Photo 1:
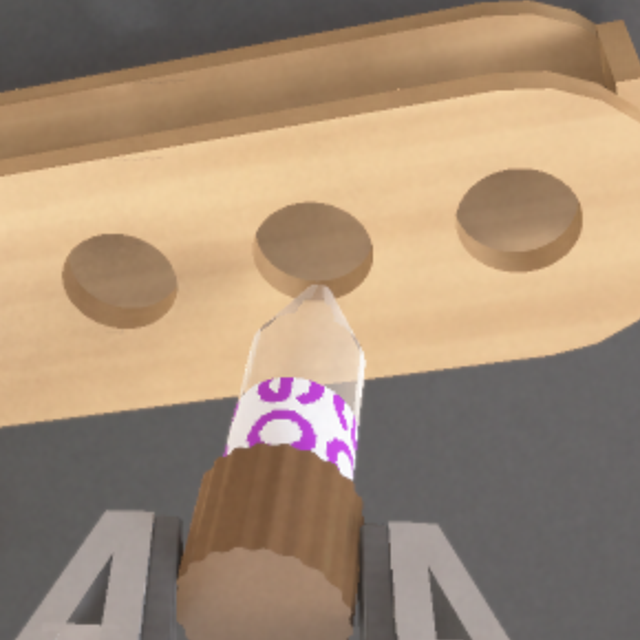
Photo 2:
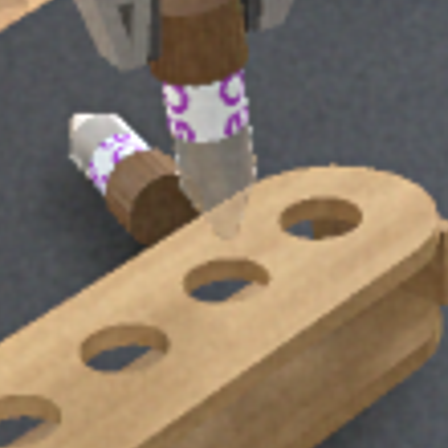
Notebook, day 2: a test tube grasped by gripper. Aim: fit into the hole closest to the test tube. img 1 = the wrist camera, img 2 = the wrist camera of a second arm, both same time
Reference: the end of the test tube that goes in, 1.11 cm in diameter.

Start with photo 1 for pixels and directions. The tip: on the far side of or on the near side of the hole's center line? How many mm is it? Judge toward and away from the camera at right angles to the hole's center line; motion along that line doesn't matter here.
0.1 mm to the near side
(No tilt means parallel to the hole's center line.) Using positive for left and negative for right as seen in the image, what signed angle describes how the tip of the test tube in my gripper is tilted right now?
-4°
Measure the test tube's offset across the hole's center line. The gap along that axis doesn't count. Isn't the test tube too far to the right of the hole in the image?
Yes
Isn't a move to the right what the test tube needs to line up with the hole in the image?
No
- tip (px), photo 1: [318, 295]
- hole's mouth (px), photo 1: [312, 252]
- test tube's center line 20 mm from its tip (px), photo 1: [293, 433]
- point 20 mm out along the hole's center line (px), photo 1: [303, 379]
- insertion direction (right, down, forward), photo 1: [0.11, -0.43, 0.90]
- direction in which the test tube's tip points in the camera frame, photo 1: [0.18, -0.42, 0.89]
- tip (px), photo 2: [227, 235]
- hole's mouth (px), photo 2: [226, 280]
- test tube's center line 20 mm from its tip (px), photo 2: [208, 115]
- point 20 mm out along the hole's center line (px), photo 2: [215, 160]
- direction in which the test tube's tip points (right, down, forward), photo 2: [0.12, 0.78, 0.62]
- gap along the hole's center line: 7.3 mm
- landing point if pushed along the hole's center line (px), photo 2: [231, 278]
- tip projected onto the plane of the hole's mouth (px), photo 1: [321, 253]
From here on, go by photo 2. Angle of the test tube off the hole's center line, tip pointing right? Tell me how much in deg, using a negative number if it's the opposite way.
+3
